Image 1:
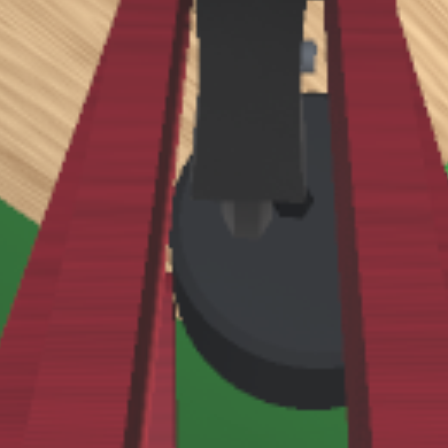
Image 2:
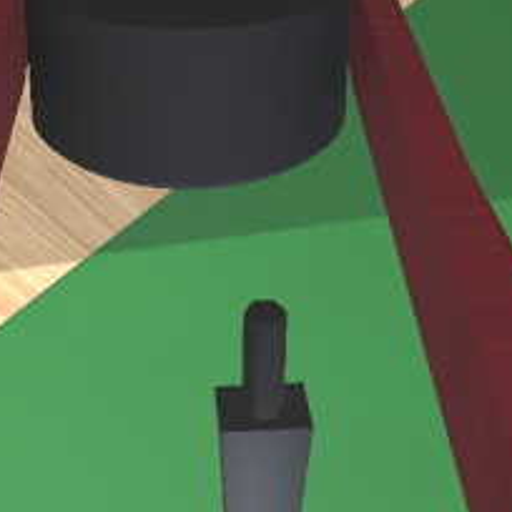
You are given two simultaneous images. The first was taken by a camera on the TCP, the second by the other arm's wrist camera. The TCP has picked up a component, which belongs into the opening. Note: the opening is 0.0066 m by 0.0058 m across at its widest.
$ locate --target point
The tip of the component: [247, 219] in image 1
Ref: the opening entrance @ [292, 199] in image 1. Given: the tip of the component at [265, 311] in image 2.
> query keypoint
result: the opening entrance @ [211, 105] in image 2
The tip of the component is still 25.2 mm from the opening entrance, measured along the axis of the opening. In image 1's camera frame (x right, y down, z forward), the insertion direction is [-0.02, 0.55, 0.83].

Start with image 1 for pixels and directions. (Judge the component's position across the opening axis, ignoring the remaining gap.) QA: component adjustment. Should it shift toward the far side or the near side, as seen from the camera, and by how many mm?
Far side, 14.0 mm
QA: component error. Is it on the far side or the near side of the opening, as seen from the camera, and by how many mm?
Near side, 14.0 mm
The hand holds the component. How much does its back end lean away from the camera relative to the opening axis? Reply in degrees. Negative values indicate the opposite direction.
0.0
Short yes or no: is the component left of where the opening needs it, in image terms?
Yes
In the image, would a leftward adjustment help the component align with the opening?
No
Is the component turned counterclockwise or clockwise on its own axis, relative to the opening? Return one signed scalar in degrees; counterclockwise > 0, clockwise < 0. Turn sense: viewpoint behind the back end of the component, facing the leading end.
0.0
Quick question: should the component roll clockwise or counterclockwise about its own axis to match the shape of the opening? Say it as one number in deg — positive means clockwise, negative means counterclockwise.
0.0
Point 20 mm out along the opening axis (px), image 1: [296, 139]
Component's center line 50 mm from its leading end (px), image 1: [250, 22]
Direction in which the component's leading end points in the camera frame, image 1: [-0.02, 0.55, 0.83]
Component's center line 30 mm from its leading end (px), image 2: [260, 476]
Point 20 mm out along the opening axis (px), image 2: [211, 226]
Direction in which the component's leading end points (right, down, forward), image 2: [0.00, -0.93, -0.38]
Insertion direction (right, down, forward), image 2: [0.00, -0.93, -0.38]
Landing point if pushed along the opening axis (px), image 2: [269, 151]
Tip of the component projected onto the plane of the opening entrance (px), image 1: [246, 289]
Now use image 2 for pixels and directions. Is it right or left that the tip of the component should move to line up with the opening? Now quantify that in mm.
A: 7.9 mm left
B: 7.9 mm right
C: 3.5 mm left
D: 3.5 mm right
A
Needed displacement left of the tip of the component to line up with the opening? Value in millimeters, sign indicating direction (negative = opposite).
7.9
